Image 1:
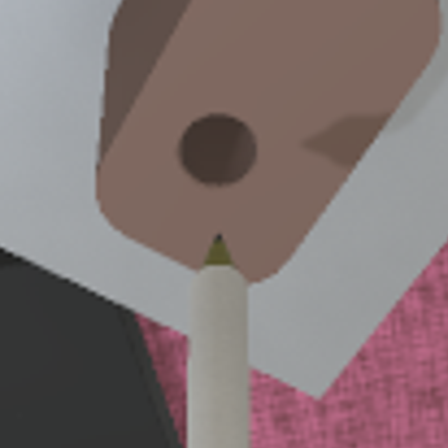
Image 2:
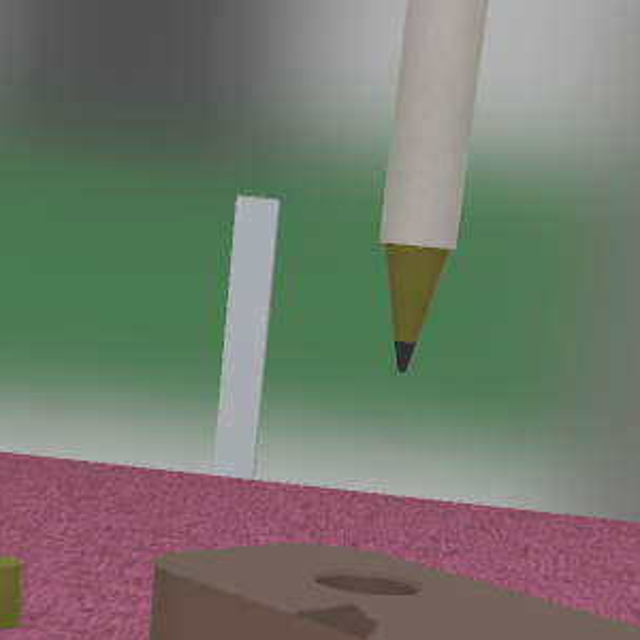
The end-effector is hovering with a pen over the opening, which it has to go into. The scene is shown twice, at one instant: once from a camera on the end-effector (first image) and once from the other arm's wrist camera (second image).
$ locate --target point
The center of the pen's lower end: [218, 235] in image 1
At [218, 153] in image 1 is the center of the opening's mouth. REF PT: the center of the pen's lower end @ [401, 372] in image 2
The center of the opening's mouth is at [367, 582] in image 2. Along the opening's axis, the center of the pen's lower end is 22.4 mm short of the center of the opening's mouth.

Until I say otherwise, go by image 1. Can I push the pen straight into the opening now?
Yes. It's lined up and straight, so push it straight in.
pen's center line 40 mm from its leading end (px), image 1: [218, 427]
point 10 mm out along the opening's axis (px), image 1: [218, 191]
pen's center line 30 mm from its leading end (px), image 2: [441, 54]
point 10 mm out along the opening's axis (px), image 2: [378, 490]
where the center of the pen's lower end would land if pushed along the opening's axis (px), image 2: [375, 583]
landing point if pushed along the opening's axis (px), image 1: [218, 147]
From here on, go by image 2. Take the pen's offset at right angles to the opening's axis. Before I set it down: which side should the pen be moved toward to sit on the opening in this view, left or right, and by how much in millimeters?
Left, 0.9 millimeters
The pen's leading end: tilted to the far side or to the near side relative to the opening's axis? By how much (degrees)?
0°
